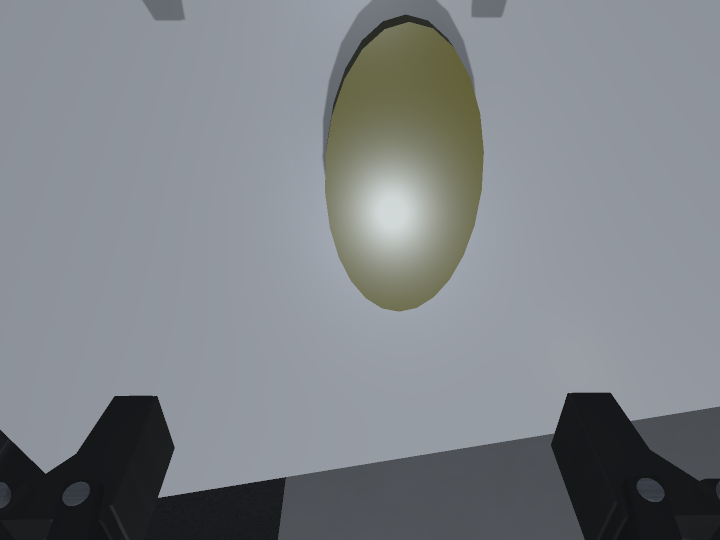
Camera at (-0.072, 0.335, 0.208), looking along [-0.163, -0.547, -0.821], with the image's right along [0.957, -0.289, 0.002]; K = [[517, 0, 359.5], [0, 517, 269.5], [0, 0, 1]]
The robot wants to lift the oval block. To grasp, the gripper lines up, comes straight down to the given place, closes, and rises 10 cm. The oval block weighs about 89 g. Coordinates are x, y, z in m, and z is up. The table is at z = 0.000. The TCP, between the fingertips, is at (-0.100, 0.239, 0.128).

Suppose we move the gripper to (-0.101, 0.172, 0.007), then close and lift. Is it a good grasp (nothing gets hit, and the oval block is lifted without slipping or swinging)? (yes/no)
no
